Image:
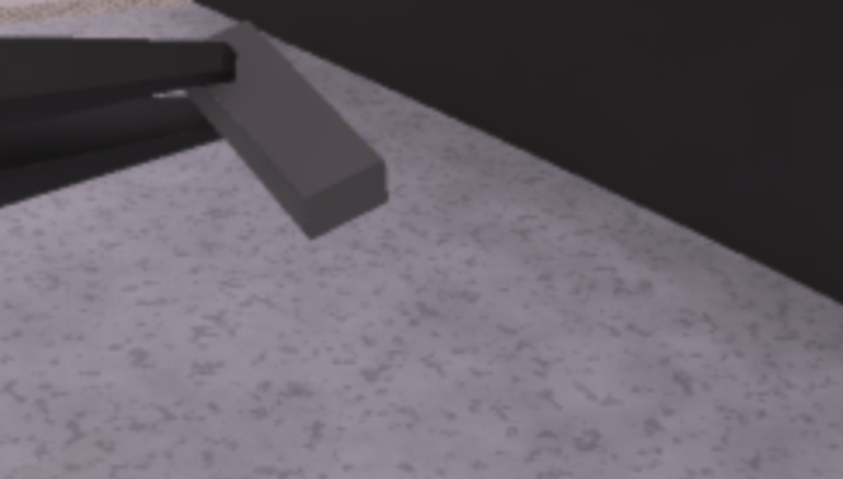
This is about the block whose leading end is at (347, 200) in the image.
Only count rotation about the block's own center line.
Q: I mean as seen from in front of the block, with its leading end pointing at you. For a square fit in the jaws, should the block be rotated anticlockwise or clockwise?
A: Anticlockwise
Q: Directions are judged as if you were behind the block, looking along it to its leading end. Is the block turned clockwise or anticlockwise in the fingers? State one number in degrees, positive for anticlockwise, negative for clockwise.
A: 19
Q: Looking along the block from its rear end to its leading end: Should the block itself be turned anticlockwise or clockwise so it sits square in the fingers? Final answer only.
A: Clockwise
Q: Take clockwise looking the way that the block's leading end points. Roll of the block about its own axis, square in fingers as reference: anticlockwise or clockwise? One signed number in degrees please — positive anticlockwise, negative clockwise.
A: 19
